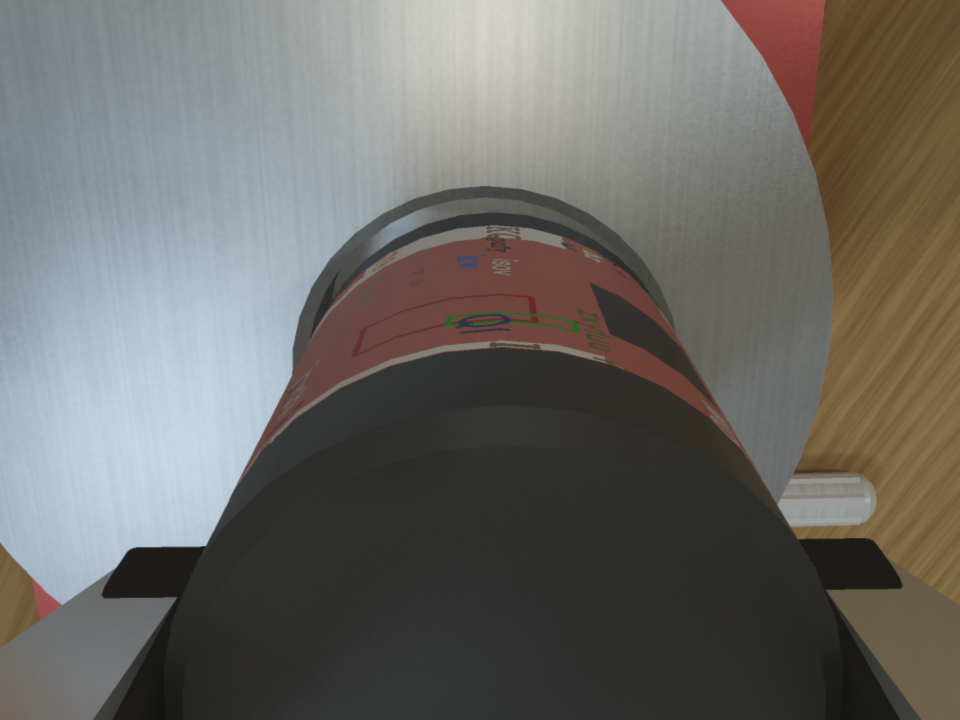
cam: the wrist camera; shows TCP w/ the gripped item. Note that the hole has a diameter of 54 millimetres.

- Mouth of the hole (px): (485,380)
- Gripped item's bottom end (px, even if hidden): (492,390)
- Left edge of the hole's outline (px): (306,381)
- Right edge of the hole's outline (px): (665,378)
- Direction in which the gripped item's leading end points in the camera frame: [0.00, -0.35, 0.94]
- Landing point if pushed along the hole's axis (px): (492,368)
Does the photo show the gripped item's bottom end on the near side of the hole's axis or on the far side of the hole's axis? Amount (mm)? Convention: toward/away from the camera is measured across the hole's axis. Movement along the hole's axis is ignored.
Near side, 1.8 mm
